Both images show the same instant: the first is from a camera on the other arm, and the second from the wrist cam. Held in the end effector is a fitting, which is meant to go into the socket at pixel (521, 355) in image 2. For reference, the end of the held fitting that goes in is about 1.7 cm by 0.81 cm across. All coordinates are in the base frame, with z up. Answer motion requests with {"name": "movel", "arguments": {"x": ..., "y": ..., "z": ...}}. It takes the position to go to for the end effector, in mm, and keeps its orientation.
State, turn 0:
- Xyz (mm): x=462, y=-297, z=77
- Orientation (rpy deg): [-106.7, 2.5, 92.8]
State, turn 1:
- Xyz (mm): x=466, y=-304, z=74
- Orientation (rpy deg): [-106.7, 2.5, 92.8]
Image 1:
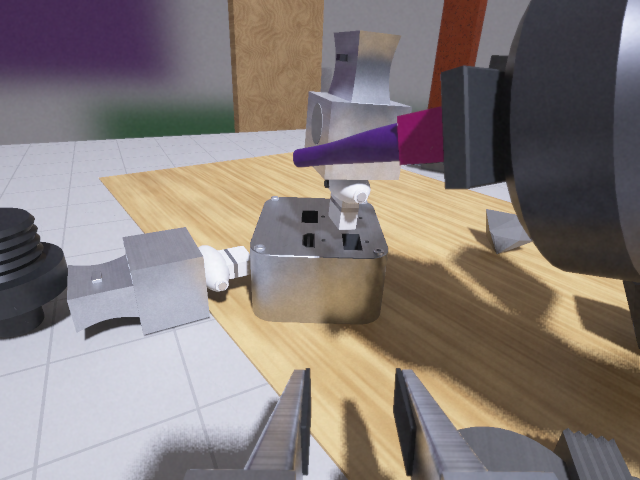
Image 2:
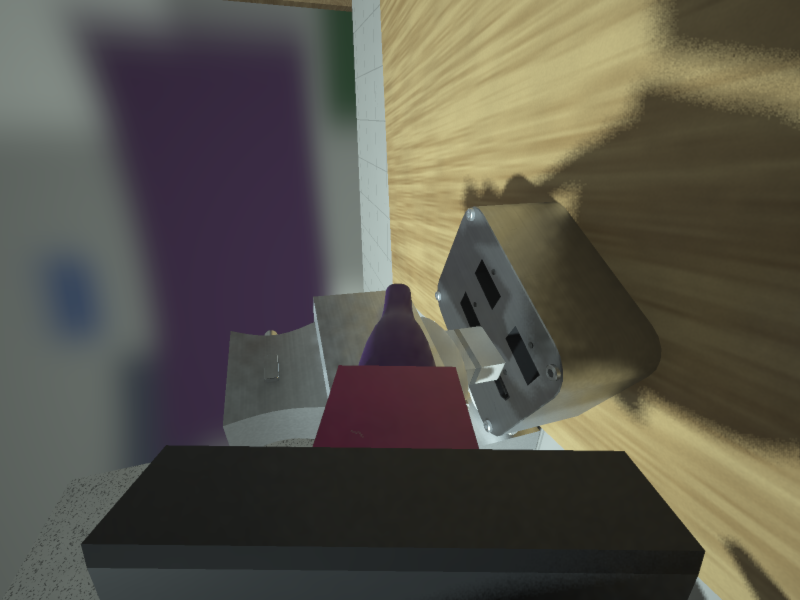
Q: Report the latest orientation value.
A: [-106.7, 2.5, 92.8]

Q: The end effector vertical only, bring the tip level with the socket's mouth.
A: {"name": "movel", "arguments": {"x": 466, "y": -304, "z": 67}}

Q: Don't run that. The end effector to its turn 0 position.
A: {"name": "movel", "arguments": {"x": 462, "y": -297, "z": 77}}

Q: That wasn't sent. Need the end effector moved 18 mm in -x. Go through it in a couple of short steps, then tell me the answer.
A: Now at x=466, y=-304, z=74
Move by x=-18, y=0, z=0
x: 466 - 18 = 448
y: -304 + 0 = -304
z: 74 + 0 = 74
=> {"name": "movel", "arguments": {"x": 448, "y": -304, "z": 74}}
